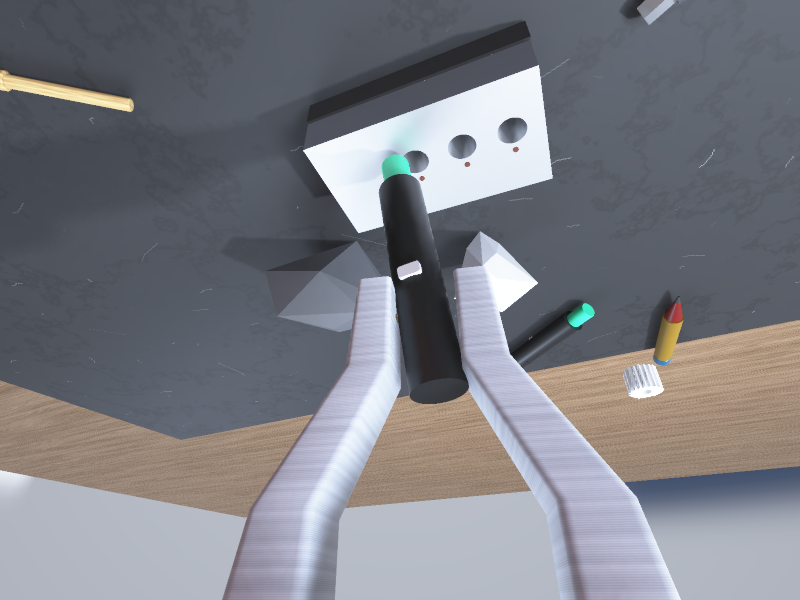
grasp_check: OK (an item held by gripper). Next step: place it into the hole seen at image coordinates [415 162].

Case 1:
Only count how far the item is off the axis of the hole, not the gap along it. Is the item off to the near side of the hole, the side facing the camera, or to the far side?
near
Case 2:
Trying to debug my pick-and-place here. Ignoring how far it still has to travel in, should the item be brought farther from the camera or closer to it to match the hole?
Farther
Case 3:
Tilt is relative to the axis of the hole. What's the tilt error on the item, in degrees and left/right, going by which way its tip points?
7° left
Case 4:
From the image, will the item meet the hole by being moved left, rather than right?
No
